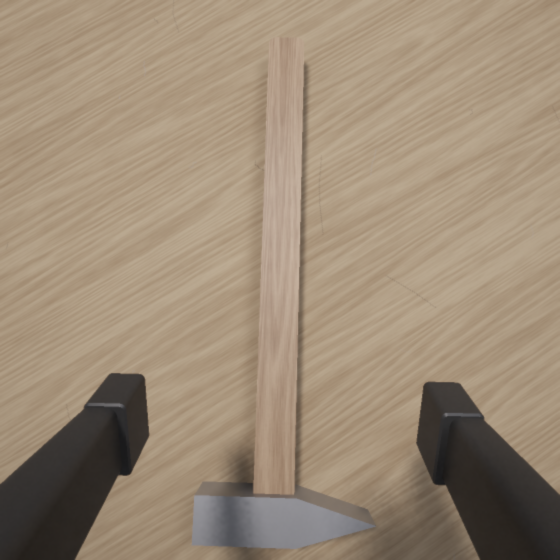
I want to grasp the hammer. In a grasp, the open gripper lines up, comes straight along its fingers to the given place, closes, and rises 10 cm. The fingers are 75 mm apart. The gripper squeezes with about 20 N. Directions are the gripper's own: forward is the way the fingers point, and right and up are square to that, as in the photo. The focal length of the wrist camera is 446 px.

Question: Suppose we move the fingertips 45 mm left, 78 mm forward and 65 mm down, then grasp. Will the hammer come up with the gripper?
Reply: No

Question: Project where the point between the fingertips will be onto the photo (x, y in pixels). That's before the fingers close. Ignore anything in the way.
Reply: [190, 434]

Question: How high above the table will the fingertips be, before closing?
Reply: 12 mm

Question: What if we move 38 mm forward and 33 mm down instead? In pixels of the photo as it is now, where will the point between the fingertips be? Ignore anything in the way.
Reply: [282, 430]

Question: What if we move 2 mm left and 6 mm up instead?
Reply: [275, 391]
